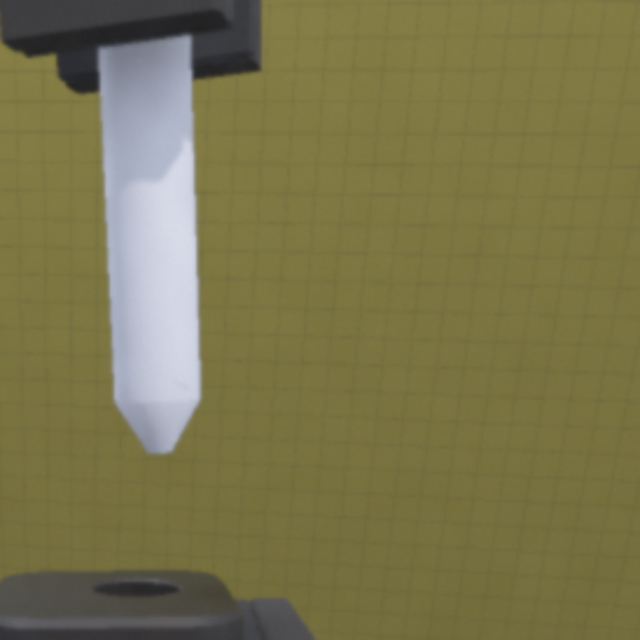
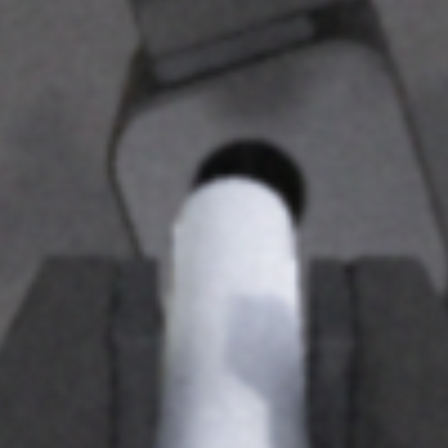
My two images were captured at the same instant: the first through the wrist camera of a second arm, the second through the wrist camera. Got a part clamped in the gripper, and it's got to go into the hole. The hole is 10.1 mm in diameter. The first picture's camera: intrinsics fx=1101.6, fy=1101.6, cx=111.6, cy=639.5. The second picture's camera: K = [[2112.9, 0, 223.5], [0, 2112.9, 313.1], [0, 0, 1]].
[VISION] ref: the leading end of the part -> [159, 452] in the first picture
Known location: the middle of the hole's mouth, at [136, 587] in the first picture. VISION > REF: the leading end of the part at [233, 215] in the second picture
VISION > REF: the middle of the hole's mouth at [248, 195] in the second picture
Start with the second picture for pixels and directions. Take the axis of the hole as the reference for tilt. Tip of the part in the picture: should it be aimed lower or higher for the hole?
lower
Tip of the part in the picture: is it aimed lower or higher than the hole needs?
higher
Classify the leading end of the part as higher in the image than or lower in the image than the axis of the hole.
Higher
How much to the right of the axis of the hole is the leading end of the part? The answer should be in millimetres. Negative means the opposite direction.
-1.3
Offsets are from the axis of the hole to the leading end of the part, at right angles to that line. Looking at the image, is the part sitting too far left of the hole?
Yes
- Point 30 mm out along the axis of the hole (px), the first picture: [135, 318]
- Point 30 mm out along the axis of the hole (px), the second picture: [249, 295]
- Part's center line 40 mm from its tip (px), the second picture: [232, 402]
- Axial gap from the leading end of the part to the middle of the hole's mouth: 15.5 mm
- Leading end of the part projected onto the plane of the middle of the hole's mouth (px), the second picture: [234, 169]
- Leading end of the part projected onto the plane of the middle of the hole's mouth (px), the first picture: [159, 586]
